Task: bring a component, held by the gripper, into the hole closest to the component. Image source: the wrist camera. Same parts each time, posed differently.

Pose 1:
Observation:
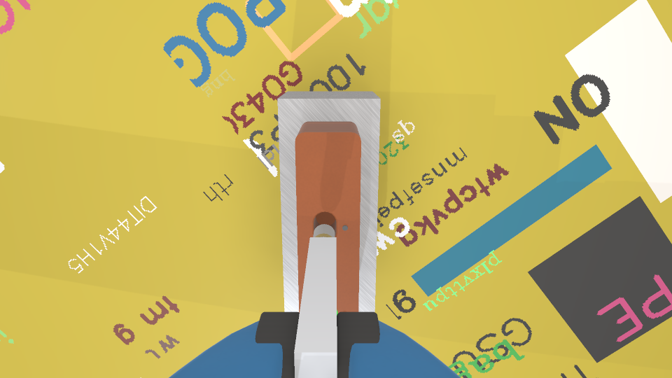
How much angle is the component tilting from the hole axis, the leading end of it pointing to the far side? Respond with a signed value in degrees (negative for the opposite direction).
0

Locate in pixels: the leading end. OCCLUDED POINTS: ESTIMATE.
(324, 236)

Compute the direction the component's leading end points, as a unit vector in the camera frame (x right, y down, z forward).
[0.00, -0.27, 0.96]

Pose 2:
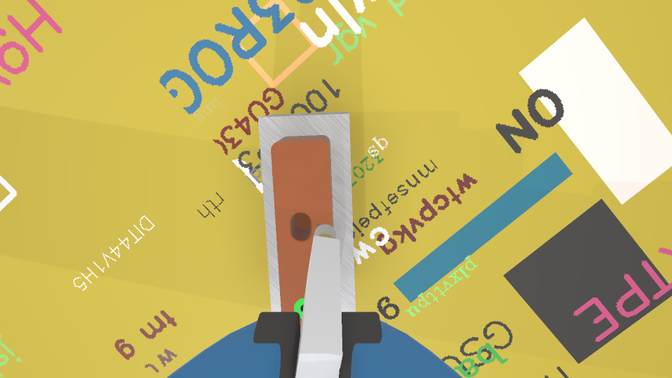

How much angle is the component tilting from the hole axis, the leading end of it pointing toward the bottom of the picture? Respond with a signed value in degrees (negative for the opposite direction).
-5

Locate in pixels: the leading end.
(324, 236)

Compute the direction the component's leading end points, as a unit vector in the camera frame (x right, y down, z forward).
[0.00, -0.27, 0.96]

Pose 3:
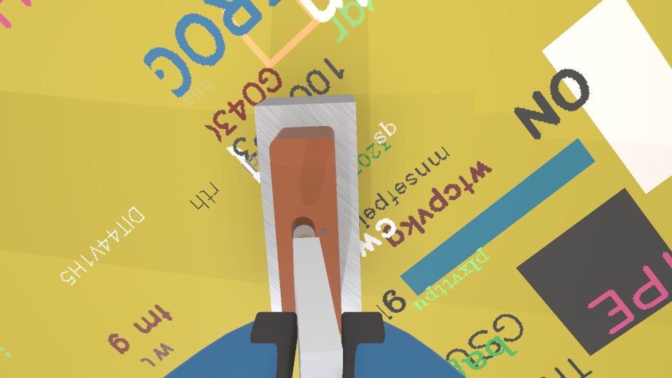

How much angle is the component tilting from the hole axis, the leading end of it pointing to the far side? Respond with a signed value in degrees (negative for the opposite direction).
+1

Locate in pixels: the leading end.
(303, 236)

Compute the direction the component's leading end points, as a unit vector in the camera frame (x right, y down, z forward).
[-0.11, -0.27, 0.96]

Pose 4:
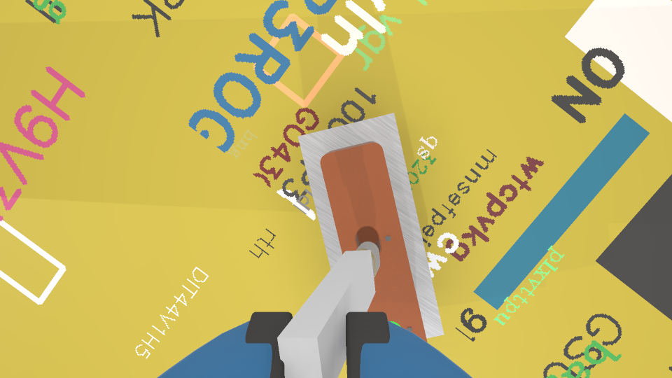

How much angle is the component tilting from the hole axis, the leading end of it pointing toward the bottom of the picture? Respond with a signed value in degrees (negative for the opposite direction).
-2

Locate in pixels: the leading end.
(370, 254)

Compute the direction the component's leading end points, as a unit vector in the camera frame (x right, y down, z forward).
[0.24, -0.16, 0.96]

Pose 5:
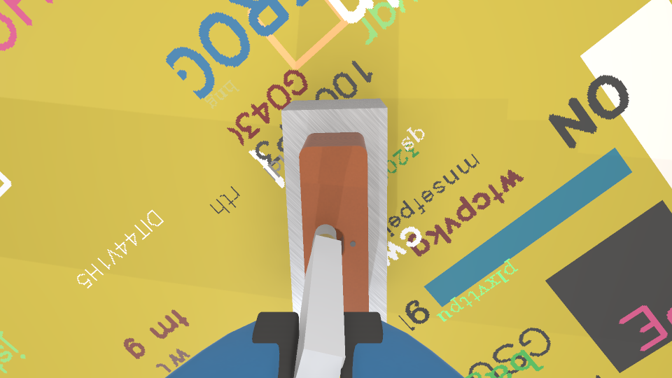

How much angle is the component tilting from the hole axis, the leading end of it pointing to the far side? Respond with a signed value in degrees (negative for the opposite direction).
0

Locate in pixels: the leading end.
(324, 236)

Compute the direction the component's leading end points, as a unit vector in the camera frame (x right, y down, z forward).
[0.00, -0.27, 0.96]
